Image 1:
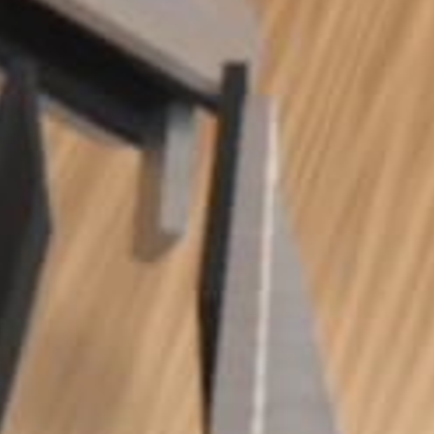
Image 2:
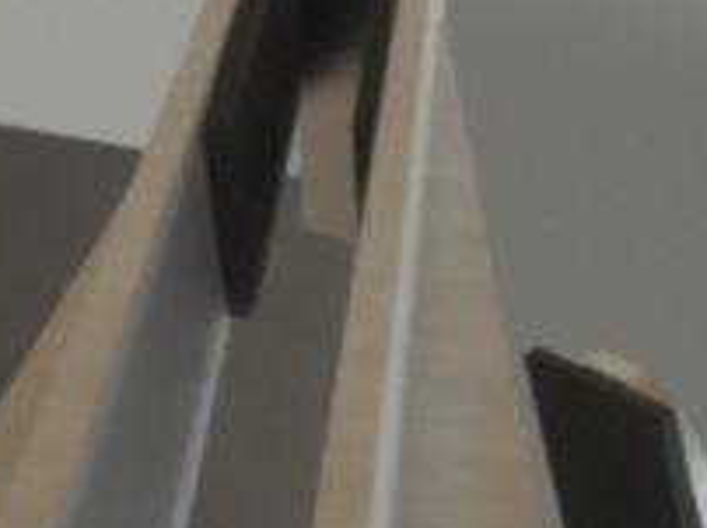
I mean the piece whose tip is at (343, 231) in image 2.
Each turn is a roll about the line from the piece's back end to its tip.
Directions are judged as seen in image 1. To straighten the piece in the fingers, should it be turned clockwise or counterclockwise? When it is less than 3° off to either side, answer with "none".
Clockwise

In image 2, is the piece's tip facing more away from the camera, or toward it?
Away

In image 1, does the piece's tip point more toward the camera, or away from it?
Toward

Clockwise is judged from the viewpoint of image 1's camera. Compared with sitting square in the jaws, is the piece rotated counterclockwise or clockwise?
Counterclockwise

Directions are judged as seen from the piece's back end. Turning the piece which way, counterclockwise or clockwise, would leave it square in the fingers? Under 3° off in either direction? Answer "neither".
Counterclockwise
